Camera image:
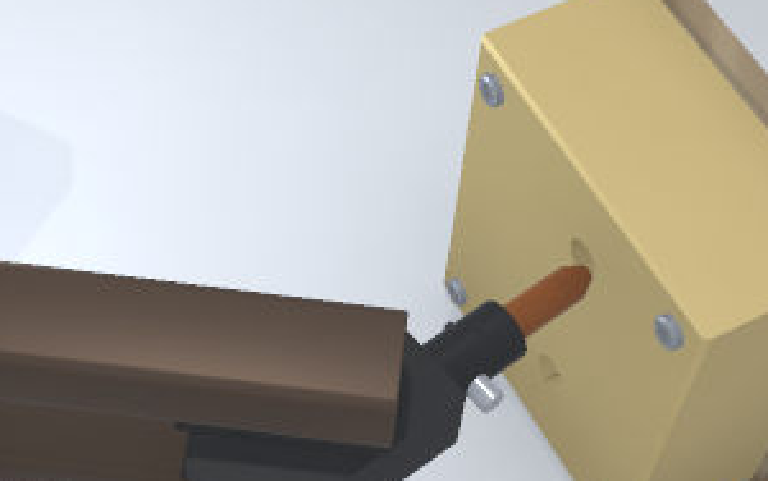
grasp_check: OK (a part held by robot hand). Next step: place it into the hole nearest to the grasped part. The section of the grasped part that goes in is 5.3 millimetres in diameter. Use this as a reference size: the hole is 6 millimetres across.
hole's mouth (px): [582, 258]
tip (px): [585, 273]
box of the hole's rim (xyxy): [570, 238, 594, 279]
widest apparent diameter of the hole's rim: 44 px
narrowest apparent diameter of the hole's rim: 18 px
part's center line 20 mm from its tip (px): [471, 351]
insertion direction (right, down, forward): [0.88, -0.39, 0.26]
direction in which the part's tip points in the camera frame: [0.79, -0.53, 0.33]
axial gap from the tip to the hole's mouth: 2.3 mm
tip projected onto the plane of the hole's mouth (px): [599, 266]
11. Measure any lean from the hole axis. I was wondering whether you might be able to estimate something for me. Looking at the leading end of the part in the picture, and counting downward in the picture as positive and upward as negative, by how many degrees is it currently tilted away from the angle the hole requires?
-9°
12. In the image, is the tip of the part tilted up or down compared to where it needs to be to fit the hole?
up
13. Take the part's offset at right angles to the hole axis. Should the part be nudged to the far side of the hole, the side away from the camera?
Yes
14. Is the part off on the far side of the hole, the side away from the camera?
No
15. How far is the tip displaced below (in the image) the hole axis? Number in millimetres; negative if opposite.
2.0
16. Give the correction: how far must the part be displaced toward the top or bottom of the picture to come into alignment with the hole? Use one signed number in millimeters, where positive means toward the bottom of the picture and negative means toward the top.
-2.0 mm
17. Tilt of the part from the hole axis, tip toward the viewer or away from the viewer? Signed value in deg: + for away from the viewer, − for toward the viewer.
4
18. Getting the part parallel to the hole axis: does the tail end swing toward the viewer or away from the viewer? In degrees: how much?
4° away
